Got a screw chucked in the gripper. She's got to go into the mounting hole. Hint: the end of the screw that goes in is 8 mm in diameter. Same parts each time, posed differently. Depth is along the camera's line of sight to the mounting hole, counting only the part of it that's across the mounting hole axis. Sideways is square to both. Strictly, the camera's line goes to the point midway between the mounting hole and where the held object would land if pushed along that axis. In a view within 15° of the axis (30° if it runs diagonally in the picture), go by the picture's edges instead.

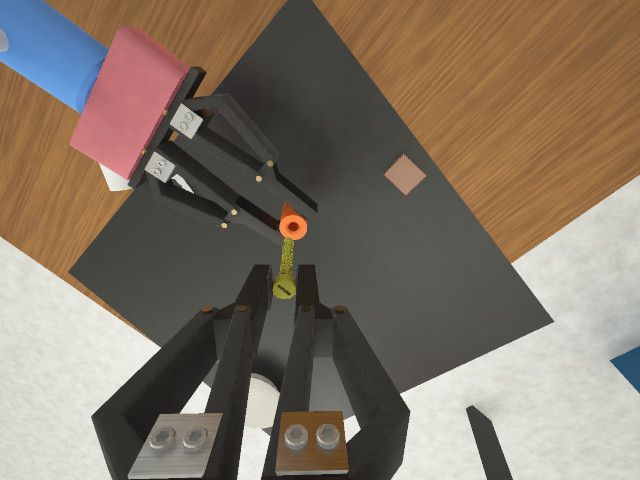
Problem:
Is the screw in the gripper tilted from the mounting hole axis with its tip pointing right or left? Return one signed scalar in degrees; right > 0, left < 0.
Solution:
-1

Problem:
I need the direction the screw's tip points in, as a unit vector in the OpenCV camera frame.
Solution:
[-0.05, -0.52, 0.85]

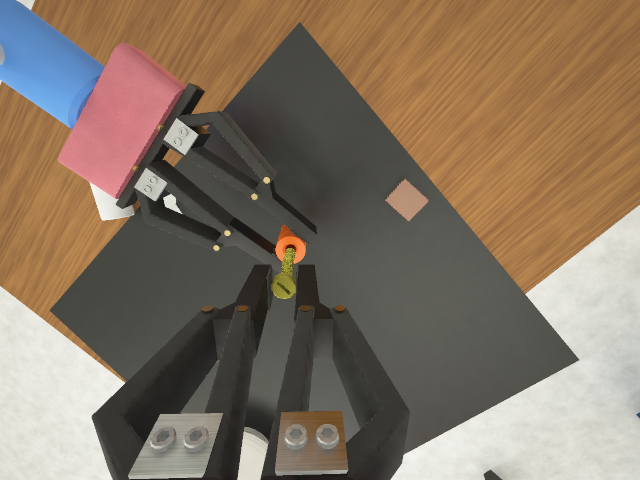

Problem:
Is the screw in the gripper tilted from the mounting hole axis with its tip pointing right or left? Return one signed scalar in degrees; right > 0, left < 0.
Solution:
0

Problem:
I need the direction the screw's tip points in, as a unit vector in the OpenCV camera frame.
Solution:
[-0.04, -0.35, 0.94]

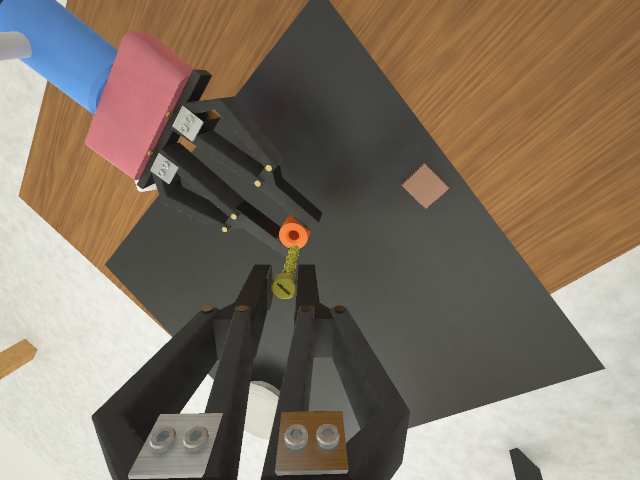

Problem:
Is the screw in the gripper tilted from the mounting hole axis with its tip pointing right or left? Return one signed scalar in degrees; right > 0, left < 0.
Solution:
-4

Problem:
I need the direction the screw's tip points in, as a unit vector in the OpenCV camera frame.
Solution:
[0.03, -0.41, 0.91]

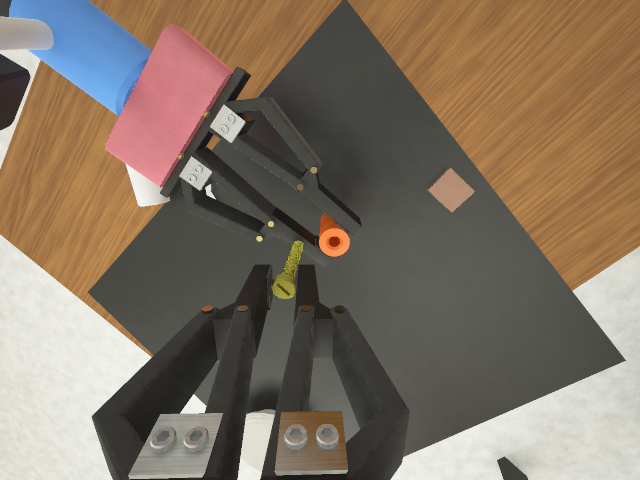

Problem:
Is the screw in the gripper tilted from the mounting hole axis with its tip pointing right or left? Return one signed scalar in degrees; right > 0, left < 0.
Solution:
4

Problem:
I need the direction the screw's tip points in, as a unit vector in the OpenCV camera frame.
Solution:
[0.09, -0.47, 0.88]

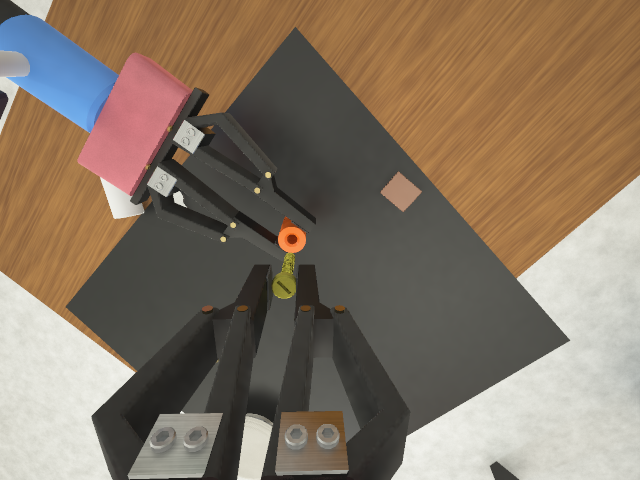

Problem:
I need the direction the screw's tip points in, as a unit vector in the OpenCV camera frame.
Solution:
[-0.04, -0.28, 0.96]

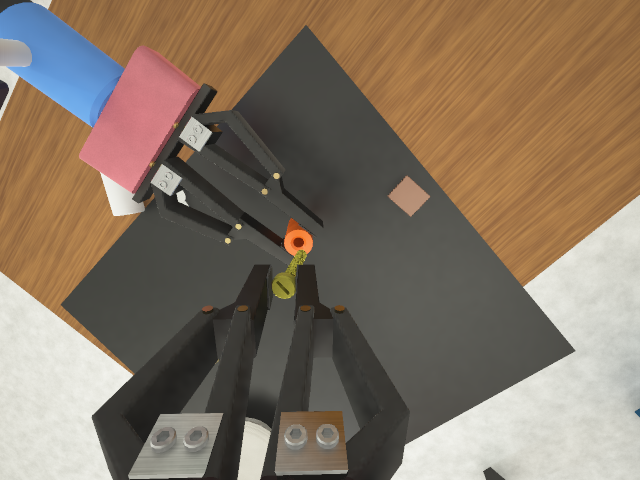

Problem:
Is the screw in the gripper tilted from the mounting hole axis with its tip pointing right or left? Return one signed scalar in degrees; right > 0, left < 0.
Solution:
10

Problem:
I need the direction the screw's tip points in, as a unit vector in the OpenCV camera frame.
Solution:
[0.13, -0.32, 0.94]
